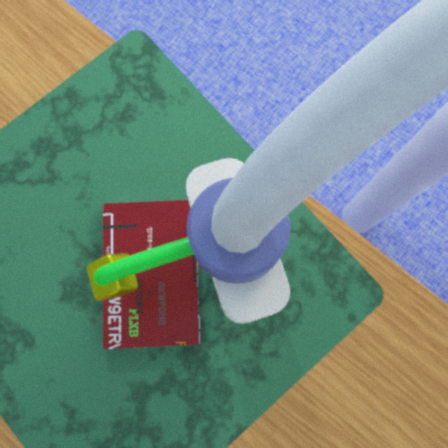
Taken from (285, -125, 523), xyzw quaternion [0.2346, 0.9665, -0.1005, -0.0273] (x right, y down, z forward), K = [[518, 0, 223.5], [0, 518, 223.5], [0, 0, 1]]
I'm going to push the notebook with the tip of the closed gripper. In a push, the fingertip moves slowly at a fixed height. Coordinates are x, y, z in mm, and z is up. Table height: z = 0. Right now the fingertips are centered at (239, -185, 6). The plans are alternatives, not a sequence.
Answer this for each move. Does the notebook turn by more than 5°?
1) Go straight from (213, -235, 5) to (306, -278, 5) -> Yes.
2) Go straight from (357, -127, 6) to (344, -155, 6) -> No.
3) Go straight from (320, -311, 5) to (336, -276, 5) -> Yes.
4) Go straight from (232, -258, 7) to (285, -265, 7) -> Yes.
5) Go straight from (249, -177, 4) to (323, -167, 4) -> Yes.
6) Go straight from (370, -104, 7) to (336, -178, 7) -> No.
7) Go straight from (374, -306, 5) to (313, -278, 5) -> Yes.
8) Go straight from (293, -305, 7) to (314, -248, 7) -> No.
